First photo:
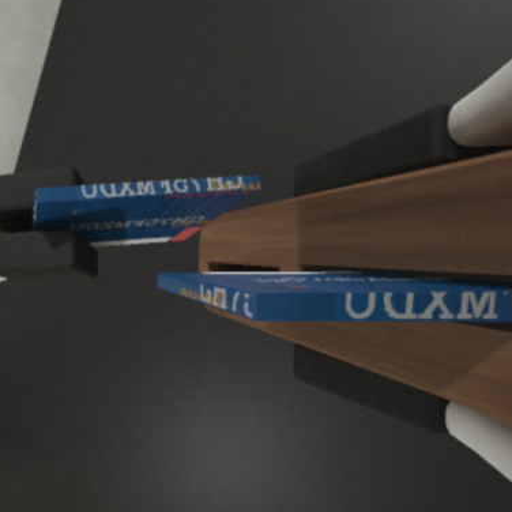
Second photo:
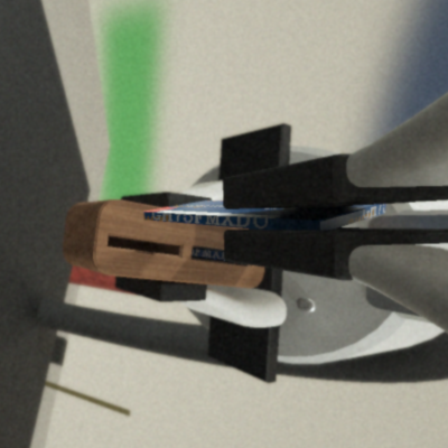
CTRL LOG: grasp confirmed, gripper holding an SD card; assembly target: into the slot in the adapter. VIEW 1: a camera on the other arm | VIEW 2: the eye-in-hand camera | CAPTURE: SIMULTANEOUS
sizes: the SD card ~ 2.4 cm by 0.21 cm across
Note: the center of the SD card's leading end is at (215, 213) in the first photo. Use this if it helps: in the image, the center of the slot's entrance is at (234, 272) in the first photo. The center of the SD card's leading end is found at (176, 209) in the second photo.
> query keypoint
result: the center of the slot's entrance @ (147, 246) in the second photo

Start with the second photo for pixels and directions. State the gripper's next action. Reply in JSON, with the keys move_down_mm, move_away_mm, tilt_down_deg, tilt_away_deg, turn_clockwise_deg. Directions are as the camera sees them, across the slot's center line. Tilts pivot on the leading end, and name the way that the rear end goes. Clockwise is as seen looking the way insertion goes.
{"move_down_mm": 10.1, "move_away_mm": -4.3, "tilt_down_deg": -4, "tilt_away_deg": -6, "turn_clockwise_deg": 16}

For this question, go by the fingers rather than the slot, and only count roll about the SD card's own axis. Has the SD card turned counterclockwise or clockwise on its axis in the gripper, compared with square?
Counterclockwise

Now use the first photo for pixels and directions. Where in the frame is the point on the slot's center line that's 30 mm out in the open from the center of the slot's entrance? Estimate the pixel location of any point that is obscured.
(72, 273)

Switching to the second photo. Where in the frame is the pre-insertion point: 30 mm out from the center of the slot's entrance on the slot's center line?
(273, 259)

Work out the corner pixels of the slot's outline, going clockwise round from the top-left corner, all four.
(109, 235), (182, 245), (180, 256), (108, 246)

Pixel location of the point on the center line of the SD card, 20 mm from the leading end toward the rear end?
(267, 213)

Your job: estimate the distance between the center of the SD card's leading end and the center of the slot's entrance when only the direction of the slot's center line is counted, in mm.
5.3

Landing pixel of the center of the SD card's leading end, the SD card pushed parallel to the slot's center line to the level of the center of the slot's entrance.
(160, 210)

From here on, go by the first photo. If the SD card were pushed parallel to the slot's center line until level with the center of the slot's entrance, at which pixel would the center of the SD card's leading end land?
(246, 213)

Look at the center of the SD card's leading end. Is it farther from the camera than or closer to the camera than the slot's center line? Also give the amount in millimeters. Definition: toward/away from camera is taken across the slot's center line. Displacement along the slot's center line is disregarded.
3.1 mm closer

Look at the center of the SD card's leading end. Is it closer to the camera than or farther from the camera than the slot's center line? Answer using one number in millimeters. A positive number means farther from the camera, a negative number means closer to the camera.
-3.1

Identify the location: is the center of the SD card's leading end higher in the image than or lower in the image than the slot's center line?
Higher
